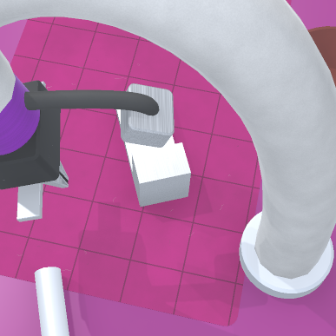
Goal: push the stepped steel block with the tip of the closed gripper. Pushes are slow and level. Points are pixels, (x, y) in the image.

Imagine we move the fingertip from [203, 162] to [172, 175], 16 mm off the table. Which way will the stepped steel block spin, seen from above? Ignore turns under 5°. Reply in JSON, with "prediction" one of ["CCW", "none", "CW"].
{"prediction": "CW"}
